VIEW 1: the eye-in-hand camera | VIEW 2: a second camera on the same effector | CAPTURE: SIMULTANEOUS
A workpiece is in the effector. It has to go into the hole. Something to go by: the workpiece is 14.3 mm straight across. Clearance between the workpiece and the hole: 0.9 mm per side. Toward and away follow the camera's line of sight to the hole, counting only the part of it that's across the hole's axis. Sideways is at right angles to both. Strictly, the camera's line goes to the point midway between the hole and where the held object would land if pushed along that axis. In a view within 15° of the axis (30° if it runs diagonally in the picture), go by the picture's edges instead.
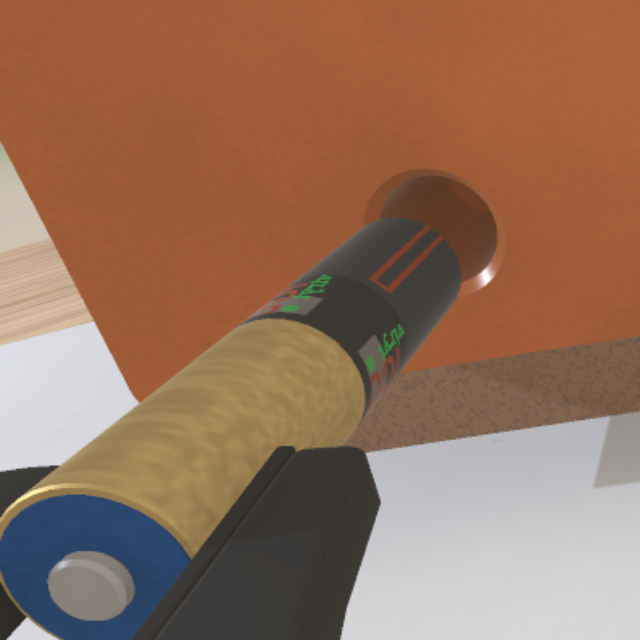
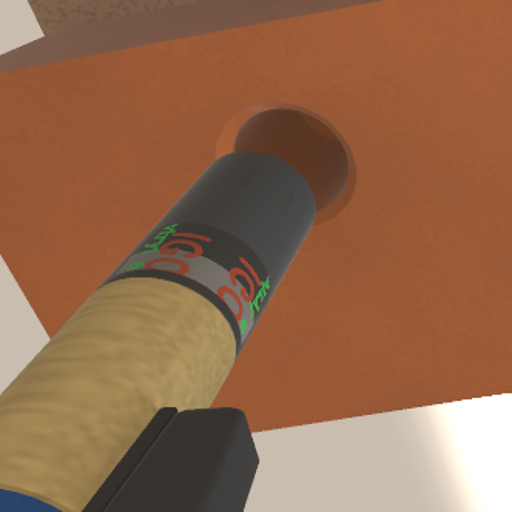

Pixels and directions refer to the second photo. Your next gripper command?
It's lined up and straight, so push it straight in.
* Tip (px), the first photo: [404, 270]
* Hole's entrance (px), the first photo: [434, 235]
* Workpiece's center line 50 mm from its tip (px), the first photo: [99, 578]
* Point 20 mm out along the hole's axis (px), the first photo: [373, 306]
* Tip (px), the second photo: [259, 200]
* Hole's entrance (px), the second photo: [286, 167]
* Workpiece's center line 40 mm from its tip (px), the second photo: [83, 443]
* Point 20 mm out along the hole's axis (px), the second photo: [227, 240]
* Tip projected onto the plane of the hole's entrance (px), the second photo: [287, 166]
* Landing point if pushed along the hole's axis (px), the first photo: [433, 237]
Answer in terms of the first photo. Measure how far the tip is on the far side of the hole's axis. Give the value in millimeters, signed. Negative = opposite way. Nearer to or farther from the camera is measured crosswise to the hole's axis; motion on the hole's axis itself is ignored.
0.2
